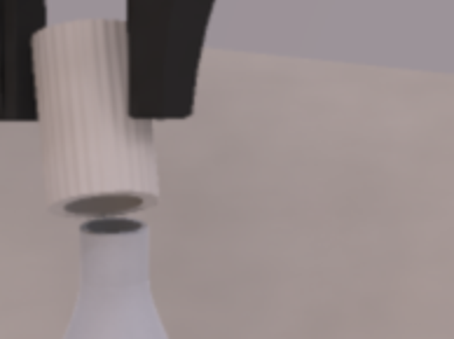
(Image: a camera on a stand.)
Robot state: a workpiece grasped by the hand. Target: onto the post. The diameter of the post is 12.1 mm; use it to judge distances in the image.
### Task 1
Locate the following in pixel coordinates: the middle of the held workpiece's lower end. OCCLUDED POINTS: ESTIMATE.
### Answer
[103, 204]

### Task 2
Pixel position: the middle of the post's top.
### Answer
[113, 225]

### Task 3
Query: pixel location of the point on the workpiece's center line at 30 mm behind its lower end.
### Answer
[88, 43]

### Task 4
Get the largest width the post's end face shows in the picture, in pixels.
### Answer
69 px

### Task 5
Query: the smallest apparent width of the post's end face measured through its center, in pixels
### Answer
18 px

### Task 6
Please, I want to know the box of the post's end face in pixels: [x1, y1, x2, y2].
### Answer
[79, 216, 148, 235]

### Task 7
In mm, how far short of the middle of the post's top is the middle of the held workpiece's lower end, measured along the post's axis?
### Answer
4.8 mm

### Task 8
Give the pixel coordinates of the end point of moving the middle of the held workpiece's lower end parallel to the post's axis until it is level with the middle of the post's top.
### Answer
[103, 230]

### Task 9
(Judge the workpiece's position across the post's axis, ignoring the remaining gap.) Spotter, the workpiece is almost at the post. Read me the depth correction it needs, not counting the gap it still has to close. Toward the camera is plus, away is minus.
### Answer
-3.2 mm

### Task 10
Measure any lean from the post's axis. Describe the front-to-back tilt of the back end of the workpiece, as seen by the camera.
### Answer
Leaning away from the camera

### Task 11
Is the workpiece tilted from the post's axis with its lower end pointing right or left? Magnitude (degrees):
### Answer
Right, 5°

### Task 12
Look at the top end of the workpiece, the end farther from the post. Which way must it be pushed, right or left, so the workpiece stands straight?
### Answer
Right
